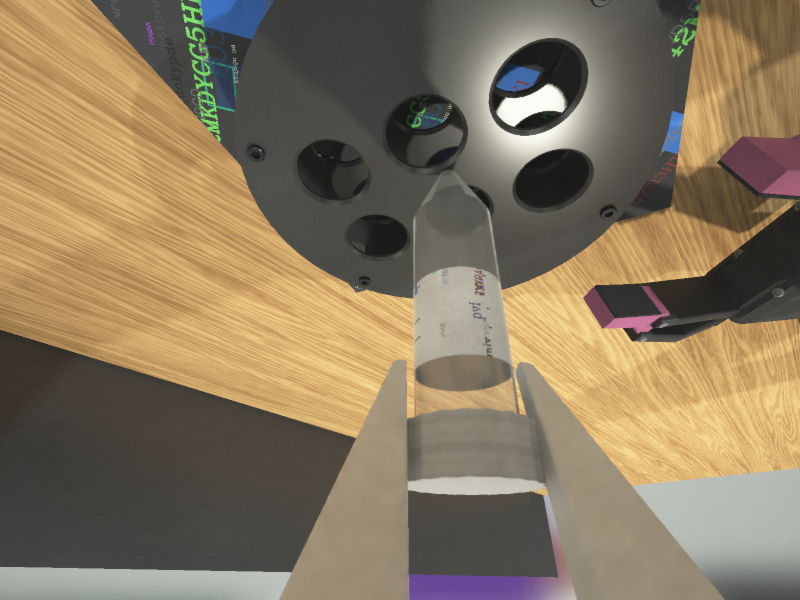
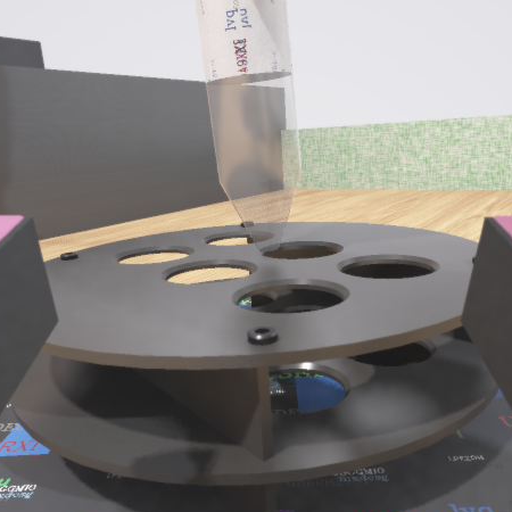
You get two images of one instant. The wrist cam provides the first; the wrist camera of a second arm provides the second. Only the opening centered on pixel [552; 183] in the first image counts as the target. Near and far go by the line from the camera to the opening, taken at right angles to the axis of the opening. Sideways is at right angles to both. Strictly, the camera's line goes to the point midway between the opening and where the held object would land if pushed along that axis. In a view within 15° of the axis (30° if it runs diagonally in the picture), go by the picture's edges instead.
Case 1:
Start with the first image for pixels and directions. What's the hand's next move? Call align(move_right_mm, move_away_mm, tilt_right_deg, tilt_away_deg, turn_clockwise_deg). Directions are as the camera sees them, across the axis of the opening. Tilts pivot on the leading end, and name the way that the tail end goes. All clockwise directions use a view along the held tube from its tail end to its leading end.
align(39.4, 21.5, 1, -3, 0)
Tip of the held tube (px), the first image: (448, 176)
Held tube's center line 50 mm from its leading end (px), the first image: (455, 276)
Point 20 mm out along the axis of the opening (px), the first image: (563, 215)
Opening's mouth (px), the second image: (290, 294)
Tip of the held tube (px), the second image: (268, 249)
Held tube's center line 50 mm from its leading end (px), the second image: (251, 100)
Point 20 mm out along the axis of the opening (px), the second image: (286, 221)
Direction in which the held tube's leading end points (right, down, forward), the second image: [0.11, 0.95, 0.30]
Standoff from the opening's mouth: 3.6 mm
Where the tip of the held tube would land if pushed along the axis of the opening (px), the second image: (269, 259)
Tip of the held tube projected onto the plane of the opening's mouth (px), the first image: (447, 171)
